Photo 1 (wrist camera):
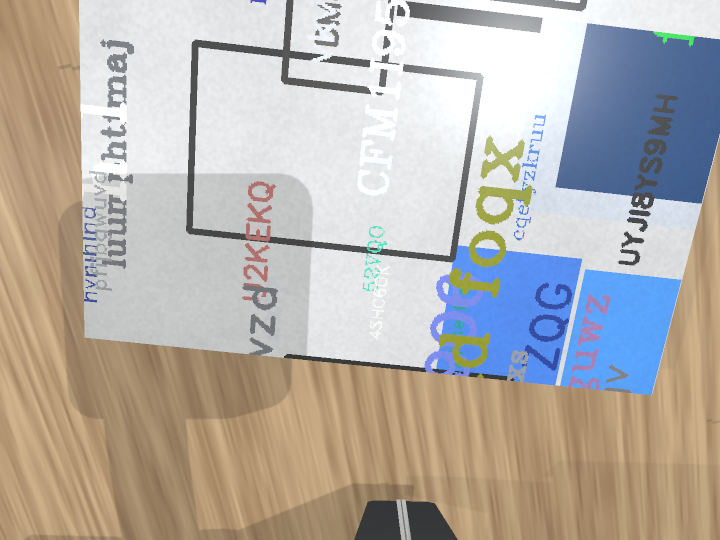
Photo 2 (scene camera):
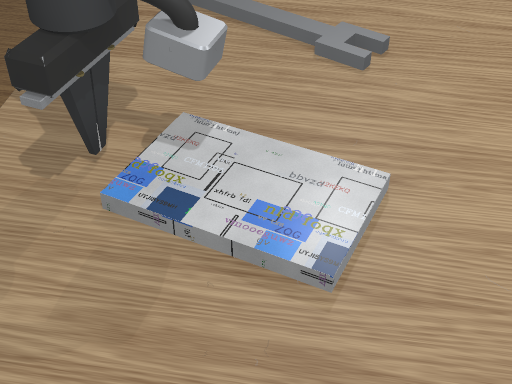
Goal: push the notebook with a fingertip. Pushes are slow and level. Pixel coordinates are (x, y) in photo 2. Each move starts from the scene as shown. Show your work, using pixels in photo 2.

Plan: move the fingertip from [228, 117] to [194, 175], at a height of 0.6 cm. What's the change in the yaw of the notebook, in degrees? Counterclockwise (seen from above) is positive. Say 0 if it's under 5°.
Center of mass: [247, 190]
Looking along the push, its line passes 3.8 cm right of the center of mass.
Pushing on the right turns it counterclockwise.
Answer: 27

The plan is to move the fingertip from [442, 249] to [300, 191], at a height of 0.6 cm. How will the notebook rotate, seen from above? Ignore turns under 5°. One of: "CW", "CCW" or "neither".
Center of mass: [247, 190]
Looking along the push, its line passes 1.9 cm right of the center of mass.
Pushing on the right turns it counterclockwise.
Answer: CCW
